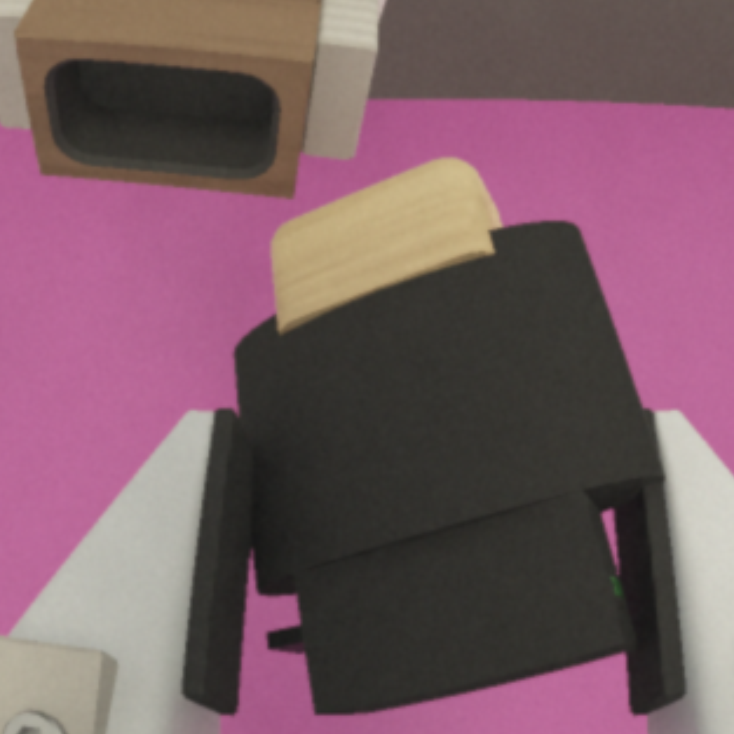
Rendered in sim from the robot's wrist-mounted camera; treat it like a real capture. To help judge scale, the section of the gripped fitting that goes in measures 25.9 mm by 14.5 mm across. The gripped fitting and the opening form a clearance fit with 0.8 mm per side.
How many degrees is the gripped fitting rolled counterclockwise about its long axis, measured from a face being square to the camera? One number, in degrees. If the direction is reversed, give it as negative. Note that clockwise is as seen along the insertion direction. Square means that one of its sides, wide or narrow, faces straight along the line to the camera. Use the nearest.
+17
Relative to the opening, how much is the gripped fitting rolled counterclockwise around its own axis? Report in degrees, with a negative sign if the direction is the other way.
+34
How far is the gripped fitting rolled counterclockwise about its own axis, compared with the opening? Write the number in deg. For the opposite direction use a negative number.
+34
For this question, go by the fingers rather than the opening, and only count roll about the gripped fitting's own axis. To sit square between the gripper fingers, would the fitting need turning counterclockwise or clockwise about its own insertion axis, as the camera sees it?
Clockwise
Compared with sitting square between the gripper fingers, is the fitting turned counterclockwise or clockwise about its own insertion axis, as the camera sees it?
Counterclockwise
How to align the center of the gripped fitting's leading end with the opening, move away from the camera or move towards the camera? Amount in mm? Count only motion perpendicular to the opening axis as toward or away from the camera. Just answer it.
Towards, 2 mm
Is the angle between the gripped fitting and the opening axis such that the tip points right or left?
Left
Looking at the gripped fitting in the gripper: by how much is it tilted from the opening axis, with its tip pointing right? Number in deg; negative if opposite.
-10
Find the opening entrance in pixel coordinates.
[160, 121]
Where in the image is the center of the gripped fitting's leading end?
[383, 223]
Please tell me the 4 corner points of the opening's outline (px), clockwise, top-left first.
[47, 62], [275, 82], [266, 178], [62, 158]
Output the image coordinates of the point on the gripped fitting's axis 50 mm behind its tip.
[472, 654]
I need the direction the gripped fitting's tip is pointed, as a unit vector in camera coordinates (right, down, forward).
[-0.19, -0.84, 0.52]
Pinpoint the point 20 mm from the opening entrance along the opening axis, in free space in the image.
[125, 249]
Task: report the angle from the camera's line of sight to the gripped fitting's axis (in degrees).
52°
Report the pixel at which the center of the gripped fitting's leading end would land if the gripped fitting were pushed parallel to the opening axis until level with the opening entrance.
[384, 165]
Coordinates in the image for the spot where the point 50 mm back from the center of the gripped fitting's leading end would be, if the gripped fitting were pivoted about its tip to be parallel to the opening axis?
[383, 660]
